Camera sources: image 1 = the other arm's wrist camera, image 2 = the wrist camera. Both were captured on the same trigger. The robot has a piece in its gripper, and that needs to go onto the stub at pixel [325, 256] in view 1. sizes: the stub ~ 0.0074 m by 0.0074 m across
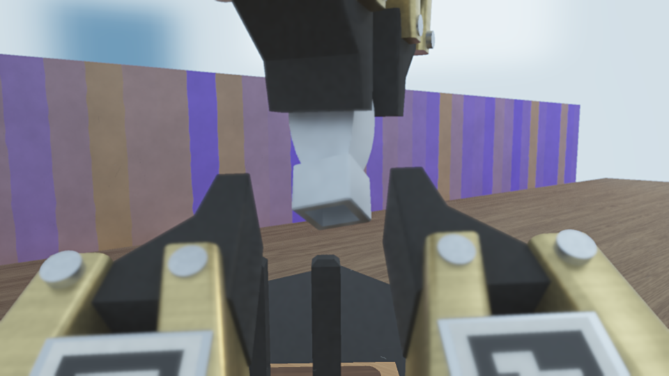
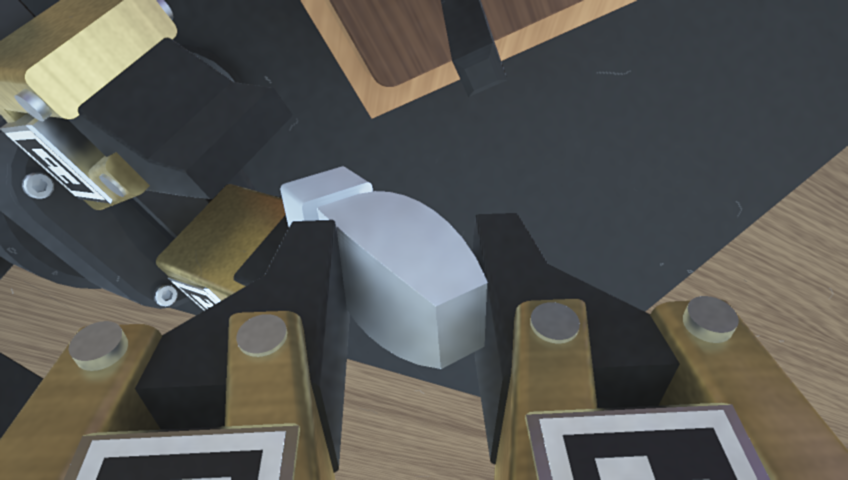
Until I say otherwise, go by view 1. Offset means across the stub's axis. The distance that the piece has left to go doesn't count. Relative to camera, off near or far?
Near

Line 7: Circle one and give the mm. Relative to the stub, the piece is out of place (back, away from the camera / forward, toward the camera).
Forward, toward the camera, 31.1 mm

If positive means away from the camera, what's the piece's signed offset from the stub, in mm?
-31.1 mm

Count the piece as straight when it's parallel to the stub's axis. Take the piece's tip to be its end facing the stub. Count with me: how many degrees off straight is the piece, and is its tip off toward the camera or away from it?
34 degrees, toward the camera.

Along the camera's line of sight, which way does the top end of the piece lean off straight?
Away from the camera

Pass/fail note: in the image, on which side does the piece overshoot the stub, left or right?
Right

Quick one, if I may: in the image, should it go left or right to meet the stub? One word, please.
left
